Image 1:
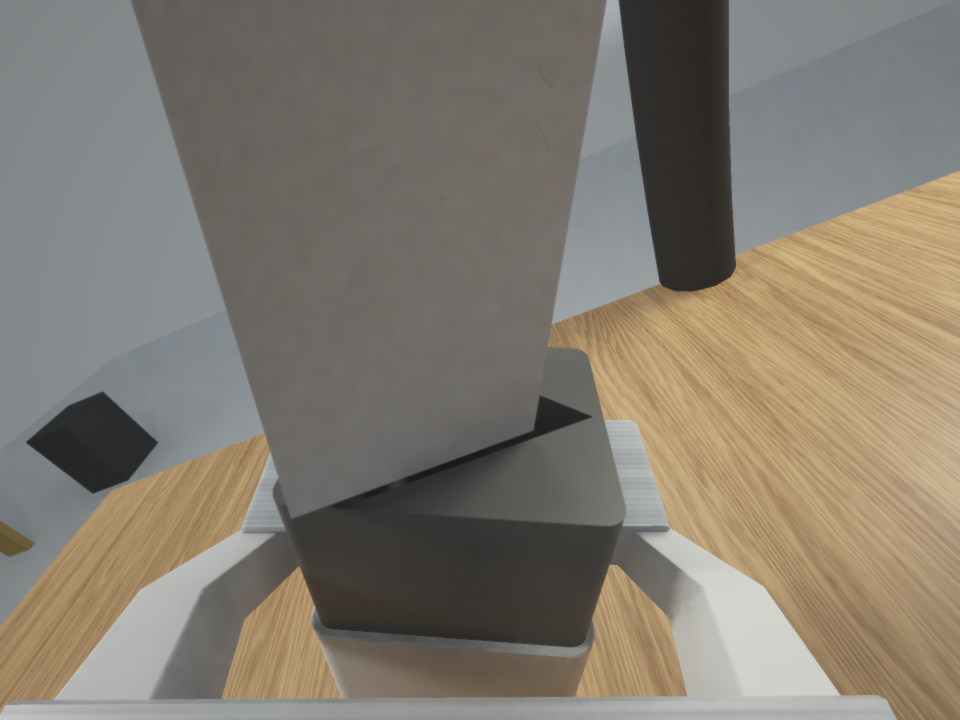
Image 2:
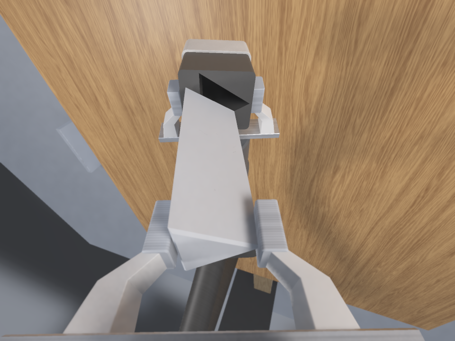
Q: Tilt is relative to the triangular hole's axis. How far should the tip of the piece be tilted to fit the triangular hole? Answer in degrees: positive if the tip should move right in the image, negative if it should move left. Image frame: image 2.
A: +2°
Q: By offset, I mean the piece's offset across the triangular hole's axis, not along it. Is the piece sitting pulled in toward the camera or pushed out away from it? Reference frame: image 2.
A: Pushed out away from the camera, 7 mm.
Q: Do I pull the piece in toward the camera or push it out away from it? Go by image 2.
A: Pull it in toward the camera, 7 mm.
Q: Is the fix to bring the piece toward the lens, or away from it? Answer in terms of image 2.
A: Toward the lens, 7 mm.
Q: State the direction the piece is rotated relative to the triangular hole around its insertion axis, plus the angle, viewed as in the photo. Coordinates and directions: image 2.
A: counterclockwise, 2°
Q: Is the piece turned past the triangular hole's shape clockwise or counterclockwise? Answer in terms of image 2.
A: counterclockwise
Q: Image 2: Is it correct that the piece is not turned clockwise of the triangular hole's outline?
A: Yes
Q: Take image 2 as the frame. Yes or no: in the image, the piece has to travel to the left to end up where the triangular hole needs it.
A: No
